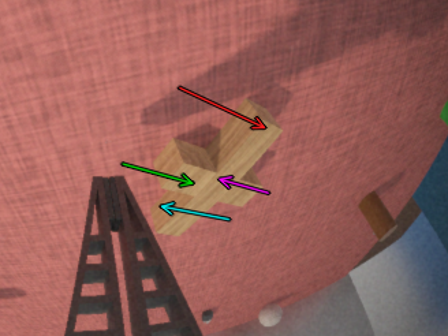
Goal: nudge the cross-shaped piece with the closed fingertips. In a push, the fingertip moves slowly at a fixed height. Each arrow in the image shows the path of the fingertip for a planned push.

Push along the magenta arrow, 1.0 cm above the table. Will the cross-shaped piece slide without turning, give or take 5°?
Yes.
